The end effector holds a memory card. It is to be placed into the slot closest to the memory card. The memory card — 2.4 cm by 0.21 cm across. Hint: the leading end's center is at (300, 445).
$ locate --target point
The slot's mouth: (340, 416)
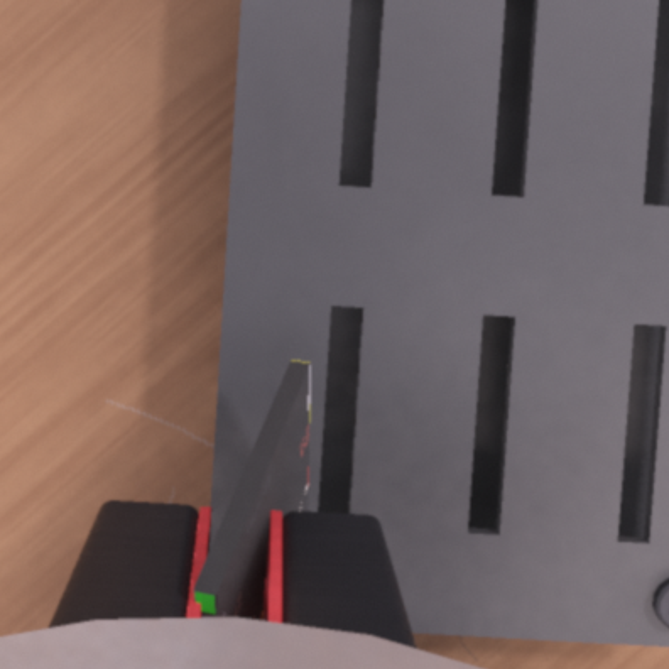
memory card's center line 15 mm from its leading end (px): (262, 545)
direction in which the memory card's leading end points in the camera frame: [0.26, -0.50, 0.82]
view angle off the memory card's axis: 44°
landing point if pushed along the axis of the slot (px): (298, 430)
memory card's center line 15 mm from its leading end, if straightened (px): (305, 483)
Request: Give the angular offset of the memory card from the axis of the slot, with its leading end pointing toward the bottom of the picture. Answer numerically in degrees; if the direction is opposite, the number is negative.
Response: -27
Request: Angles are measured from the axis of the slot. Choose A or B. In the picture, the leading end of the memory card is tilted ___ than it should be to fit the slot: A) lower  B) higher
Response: B
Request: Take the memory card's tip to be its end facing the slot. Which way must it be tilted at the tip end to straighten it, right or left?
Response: left
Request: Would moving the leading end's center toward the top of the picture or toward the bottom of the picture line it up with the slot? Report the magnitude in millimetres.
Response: 1.6 mm up
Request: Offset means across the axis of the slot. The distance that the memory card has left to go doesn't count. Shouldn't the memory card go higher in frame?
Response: Yes
